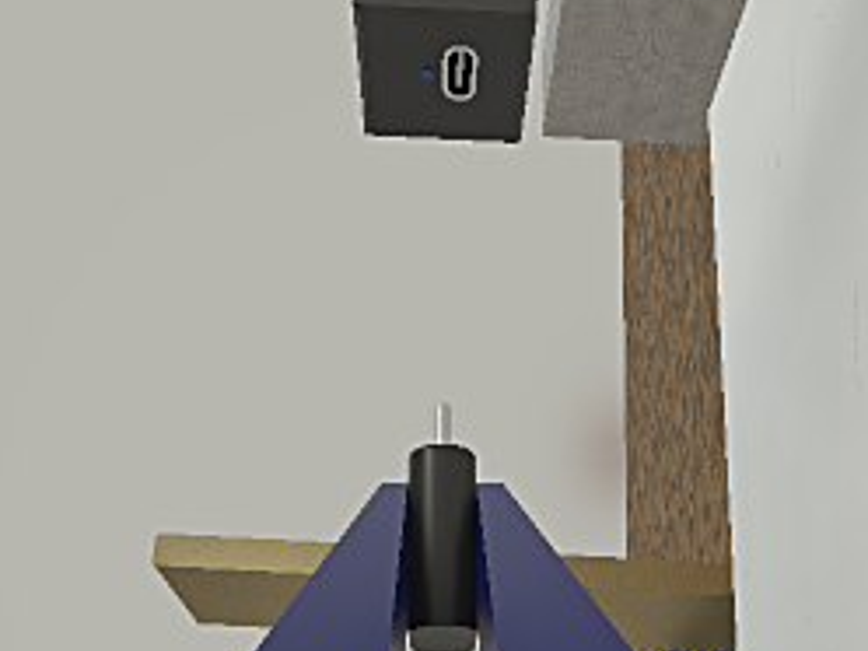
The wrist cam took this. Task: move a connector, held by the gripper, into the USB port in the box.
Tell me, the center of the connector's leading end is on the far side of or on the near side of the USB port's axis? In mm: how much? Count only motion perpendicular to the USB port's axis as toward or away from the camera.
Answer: Far side, 3 mm

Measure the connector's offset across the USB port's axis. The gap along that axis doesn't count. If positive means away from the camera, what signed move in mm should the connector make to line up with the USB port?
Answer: -3 mm

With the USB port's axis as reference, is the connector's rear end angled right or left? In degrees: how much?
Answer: Right, 3°

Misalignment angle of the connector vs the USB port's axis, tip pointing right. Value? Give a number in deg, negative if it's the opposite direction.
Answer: -3

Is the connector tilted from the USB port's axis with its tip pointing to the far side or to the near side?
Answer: Far side

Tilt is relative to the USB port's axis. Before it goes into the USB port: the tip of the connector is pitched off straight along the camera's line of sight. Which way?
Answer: Away from the lens

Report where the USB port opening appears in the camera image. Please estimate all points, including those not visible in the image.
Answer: (459, 73)

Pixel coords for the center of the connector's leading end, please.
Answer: (441, 417)

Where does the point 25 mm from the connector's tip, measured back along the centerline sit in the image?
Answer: (442, 606)

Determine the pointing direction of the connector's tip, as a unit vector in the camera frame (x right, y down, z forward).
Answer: [-0.01, -0.93, 0.37]

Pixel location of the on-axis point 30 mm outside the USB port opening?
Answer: (449, 266)

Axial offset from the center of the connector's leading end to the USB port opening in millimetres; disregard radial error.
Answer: 50 mm

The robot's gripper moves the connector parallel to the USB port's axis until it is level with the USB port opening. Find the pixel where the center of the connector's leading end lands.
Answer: (460, 87)
